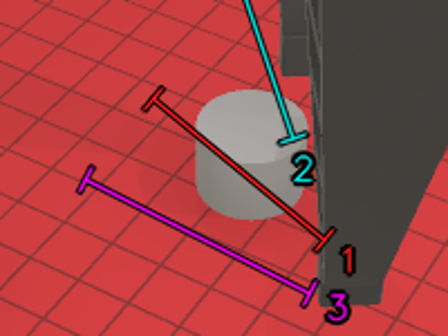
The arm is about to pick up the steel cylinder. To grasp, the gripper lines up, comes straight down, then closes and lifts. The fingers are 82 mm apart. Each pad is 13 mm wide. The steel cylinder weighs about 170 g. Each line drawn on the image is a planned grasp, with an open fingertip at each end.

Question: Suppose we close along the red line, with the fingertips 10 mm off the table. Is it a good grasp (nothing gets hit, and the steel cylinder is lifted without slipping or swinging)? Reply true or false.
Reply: true
